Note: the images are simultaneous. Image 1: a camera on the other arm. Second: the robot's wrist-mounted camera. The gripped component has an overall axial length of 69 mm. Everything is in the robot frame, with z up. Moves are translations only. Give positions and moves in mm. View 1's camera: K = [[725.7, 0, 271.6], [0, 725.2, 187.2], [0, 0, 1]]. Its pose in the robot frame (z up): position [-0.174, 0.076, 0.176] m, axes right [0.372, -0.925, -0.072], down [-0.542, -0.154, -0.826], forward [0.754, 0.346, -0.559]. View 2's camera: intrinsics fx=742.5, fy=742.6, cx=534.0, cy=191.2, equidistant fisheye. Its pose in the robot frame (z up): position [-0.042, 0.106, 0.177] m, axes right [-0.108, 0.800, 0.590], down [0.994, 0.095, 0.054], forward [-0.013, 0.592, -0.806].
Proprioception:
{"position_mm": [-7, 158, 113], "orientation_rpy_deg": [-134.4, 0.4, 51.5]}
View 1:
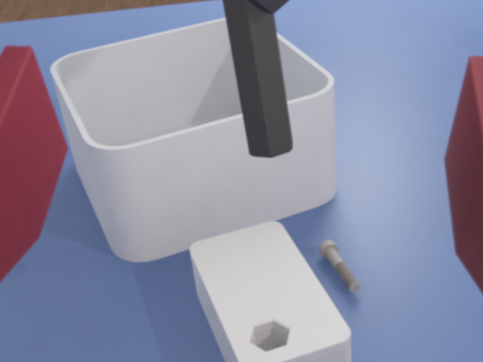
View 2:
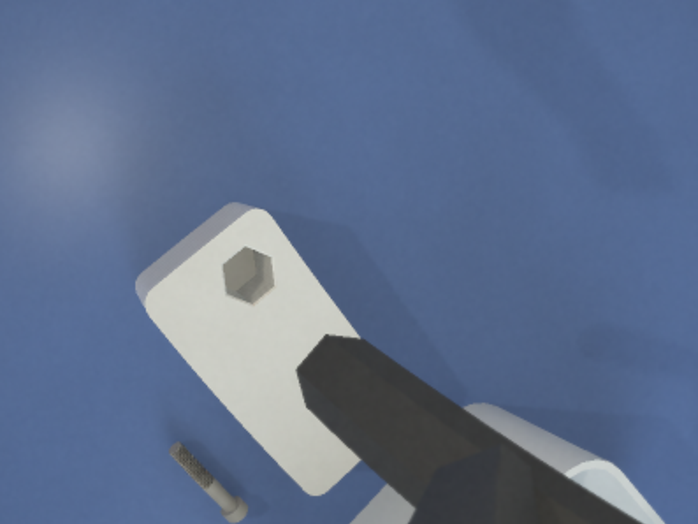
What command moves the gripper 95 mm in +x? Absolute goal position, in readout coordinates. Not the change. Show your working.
Now at [-7, 158, 113]
Move by [95, 0, 0]
x: -7 + 95 = 88
y: 158 + 0 = 158
z: 113 + 0 = 113
So: [88, 158, 113]
